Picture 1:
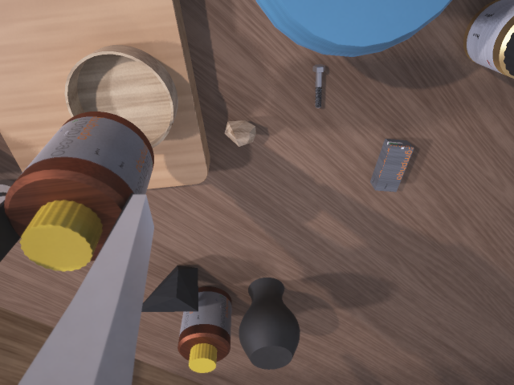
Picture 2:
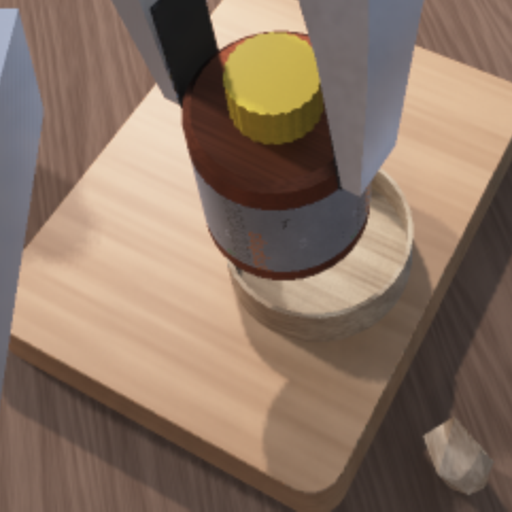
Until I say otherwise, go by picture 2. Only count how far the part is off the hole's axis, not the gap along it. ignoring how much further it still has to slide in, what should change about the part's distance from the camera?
make it farther
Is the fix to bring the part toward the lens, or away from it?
Away from the lens, 8.9 mm.
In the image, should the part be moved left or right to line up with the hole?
Right
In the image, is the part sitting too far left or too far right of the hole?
Left
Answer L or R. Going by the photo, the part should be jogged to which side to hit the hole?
R
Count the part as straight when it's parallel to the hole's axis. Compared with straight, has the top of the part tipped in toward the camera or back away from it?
It has tipped 4 degrees in toward the camera.
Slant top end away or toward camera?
away
